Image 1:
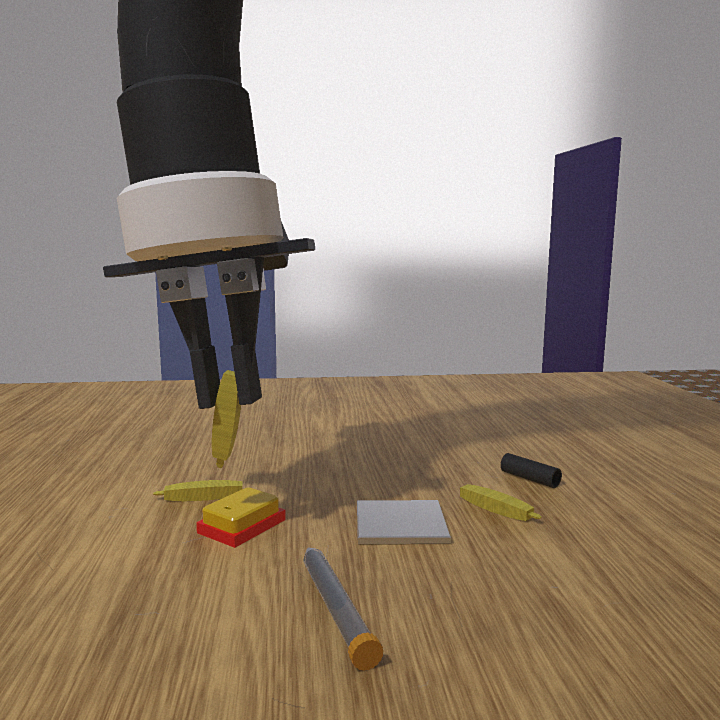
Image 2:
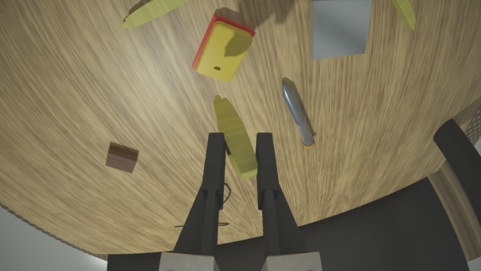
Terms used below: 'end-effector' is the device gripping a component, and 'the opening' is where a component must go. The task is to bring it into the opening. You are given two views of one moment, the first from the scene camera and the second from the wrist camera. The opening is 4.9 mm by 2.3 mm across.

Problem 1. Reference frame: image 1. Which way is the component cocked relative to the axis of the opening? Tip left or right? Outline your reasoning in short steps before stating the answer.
Tip at (219, 467)
50 mm back along its center line: (231, 384)
If it were straight, that would be at (216, 380)
The difference has a component of 14.8 px right
At about 1.9 px/mm, that's 14.8 / 1.9 = 7.8 mm
Its back end leans asin(7.8 / 50) = 9° that way, so its tip points left
So: left
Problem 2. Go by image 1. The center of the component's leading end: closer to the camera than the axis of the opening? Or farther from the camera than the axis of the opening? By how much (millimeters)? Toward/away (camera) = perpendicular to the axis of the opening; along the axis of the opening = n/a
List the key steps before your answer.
Image 1: tip at (219, 467), opening at (227, 508)
Image 2: tip at (216, 95), opening at (217, 68)
Let g be the gap along the axis, d the offset away from image 1's camera, and s the offset to the right in image 1
s ≈ -3.5 mm
In image 1 it looks 22.4 mm out along the axis: 0.91 g + 0.41 d = 22.4
In image 2 it looks 16.5 mm out along the axis: 0.49 g - 0.83 d - 0.29 s = 16.5
Solving: g = 26.1 mm, d = -3.3 mm
So: closer, 3.3 mm
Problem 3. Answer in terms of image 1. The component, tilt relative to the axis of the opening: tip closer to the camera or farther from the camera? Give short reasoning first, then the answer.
If it were straight, the component would be seen about 69° from end-on
It's seen about 62° from end-on
Its back end leans 69 - 62 = 7° closer to the camera, so its tip points farther from the camera
So: farther
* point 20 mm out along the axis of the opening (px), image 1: (226, 475)
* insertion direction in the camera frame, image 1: [0.00, 0.98, 0.20]
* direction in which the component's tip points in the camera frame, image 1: [-0.19, 0.94, 0.29]
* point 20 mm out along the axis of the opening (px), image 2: (219, 83)
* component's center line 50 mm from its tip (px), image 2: (244, 162)
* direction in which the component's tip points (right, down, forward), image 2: [-0.33, -0.74, 0.59]
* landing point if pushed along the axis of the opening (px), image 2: (214, 74)
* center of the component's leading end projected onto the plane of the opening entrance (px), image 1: (221, 511)
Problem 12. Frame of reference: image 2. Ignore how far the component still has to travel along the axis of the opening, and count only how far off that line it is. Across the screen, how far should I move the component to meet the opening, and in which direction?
2.1 mm to the right
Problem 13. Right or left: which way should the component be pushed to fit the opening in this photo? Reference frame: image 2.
It should be pushed to the right.
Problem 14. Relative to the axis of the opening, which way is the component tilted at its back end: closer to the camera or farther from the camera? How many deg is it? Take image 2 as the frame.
farther, 5°
